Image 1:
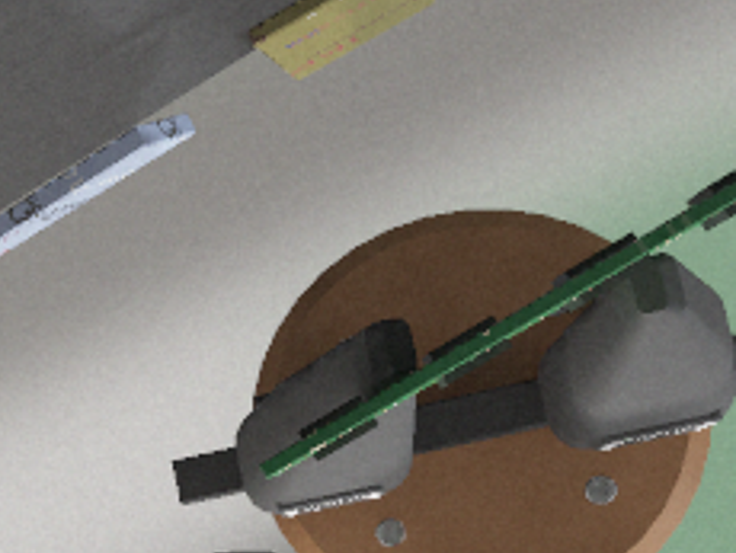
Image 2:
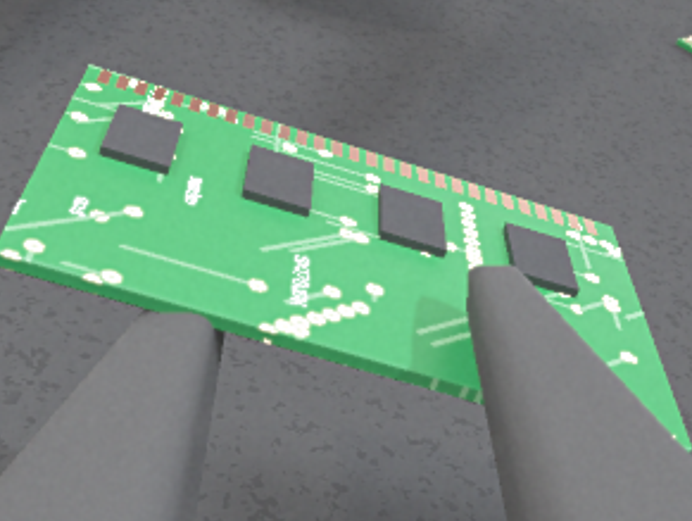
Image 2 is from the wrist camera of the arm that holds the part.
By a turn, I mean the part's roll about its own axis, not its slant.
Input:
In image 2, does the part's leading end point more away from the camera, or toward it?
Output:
Away
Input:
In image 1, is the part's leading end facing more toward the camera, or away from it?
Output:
Toward
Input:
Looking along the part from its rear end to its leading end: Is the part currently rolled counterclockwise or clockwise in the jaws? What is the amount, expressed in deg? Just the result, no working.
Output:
Clockwise, 19°
